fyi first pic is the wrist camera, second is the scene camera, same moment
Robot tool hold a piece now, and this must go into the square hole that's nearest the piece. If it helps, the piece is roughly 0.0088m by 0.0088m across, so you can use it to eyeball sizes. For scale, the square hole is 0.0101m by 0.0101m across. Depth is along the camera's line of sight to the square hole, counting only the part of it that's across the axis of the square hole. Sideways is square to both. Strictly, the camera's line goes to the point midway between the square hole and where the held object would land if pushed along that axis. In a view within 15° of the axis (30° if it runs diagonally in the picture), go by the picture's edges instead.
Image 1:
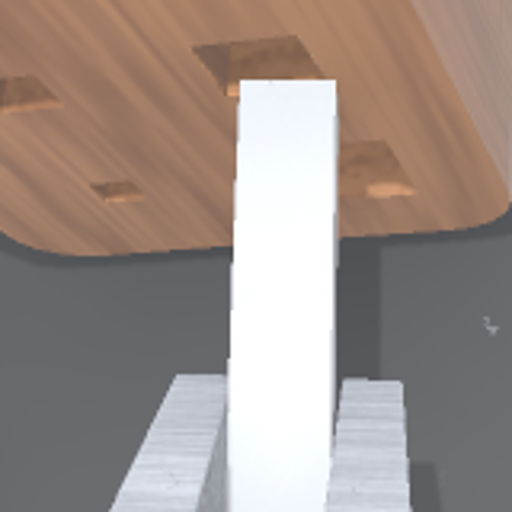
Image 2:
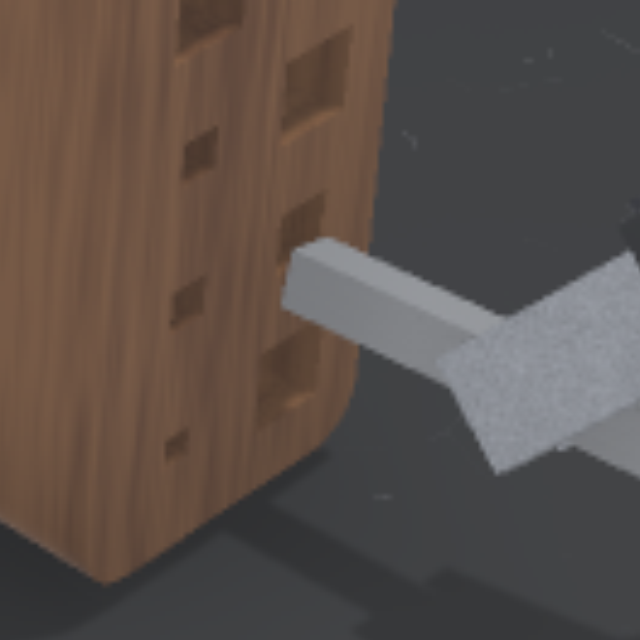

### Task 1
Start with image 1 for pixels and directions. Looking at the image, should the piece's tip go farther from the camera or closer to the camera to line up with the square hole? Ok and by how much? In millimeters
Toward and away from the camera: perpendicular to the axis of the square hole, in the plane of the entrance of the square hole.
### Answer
closer, 6 mm
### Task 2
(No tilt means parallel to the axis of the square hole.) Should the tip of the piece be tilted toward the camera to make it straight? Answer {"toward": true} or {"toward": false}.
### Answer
{"toward": true}
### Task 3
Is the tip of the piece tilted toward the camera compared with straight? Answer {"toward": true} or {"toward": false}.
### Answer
{"toward": false}
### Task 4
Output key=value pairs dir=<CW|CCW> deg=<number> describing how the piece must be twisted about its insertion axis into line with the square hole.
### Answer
dir=CCW deg=14
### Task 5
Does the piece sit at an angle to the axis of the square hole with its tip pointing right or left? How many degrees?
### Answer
left, 2 deg
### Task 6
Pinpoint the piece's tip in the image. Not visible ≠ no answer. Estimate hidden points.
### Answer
(290, 102)
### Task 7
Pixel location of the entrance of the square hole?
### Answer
(260, 67)
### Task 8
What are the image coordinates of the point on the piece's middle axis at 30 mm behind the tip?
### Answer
(283, 403)
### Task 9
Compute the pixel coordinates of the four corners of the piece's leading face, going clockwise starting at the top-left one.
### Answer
(240, 80), (335, 79), (338, 123), (247, 124)
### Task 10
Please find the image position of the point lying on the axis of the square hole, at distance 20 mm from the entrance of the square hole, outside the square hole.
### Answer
(246, 271)
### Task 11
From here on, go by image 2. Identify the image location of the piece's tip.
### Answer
(304, 271)
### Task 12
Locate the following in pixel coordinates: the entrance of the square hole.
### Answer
(301, 232)
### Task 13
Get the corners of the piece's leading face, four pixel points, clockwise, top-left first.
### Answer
(292, 249), (328, 236), (315, 293), (280, 306)
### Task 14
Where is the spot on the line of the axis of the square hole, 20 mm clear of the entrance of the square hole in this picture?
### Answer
(419, 295)
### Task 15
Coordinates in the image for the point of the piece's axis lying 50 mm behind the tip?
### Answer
(617, 418)
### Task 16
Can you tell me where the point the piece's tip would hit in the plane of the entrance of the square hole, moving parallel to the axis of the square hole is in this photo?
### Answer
(301, 270)
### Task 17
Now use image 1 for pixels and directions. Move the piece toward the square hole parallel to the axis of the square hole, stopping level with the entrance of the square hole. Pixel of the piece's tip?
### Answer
(290, 98)
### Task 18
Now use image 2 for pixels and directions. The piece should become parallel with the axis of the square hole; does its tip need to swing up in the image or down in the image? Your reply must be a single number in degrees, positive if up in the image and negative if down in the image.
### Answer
3
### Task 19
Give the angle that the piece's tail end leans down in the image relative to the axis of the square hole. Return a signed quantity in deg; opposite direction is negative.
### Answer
-3
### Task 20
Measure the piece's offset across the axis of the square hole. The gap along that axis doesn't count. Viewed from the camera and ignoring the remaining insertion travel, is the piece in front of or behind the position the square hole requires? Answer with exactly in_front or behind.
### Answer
behind
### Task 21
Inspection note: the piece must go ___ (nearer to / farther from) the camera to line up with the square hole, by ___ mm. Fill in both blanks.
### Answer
Nearer to, 5 mm
